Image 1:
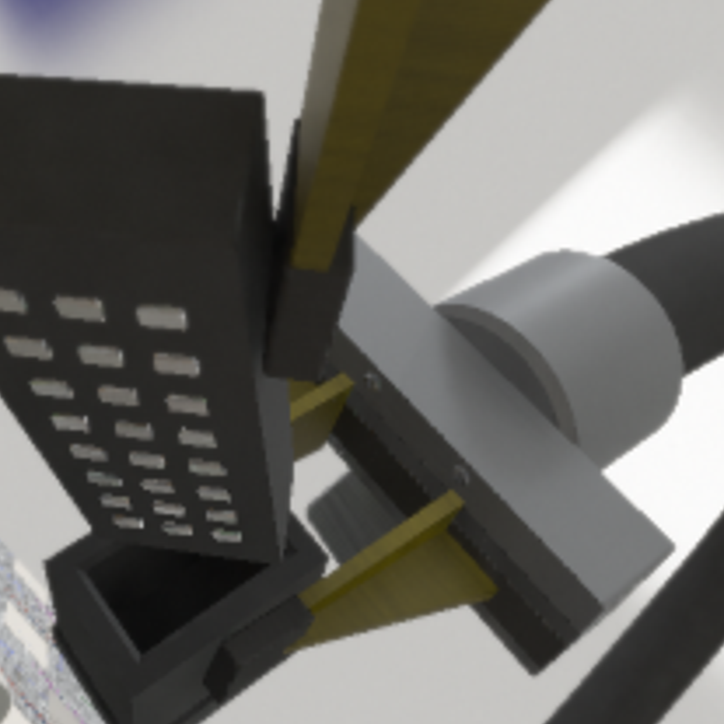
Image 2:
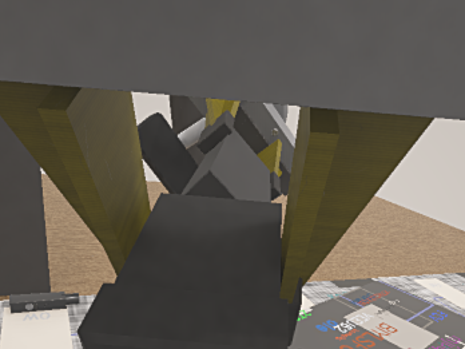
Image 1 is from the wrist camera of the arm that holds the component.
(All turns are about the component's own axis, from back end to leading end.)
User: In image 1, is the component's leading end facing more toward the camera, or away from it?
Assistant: Away
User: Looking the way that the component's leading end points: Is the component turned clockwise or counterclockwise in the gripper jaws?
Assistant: Clockwise
